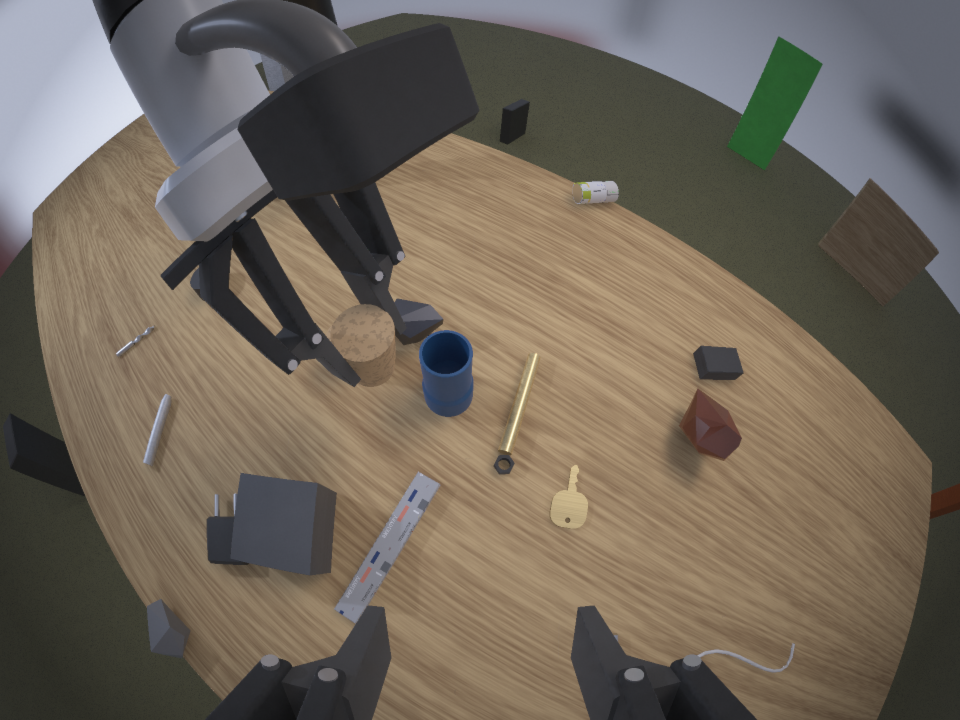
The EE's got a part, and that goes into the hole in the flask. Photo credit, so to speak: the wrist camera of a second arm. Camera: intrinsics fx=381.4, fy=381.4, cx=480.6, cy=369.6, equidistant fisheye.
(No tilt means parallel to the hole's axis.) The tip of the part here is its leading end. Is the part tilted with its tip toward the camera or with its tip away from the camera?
It's tilted 4° with its tip away from the camera.

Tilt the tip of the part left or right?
Right

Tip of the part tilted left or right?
Left

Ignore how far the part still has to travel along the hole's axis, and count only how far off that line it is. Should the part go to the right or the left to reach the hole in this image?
The right

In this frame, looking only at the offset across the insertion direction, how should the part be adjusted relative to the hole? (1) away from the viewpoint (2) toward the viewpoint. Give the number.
1

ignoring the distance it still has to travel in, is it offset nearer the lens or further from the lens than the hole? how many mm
nearer the lens, 7.2 mm
